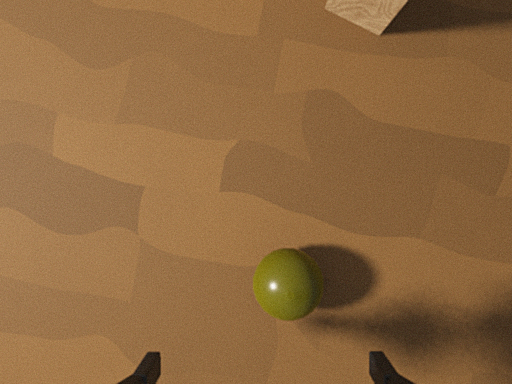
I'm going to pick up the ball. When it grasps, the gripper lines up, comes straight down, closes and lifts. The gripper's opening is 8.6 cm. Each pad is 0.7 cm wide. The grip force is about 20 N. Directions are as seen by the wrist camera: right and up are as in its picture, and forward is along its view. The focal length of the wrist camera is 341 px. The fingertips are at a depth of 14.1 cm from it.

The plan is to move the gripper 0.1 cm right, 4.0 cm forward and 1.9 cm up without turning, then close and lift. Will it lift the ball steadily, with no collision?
Yes.

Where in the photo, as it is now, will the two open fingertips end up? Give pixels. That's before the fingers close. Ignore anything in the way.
(184, 290) and (346, 289)

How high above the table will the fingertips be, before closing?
1.9 cm

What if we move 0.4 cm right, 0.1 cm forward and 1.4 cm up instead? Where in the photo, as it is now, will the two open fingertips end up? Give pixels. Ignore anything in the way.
(170, 328) and (376, 327)

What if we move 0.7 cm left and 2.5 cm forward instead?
(161, 337) and (337, 336)

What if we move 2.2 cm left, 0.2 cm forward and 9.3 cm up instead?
(111, 141) and (314, 138)
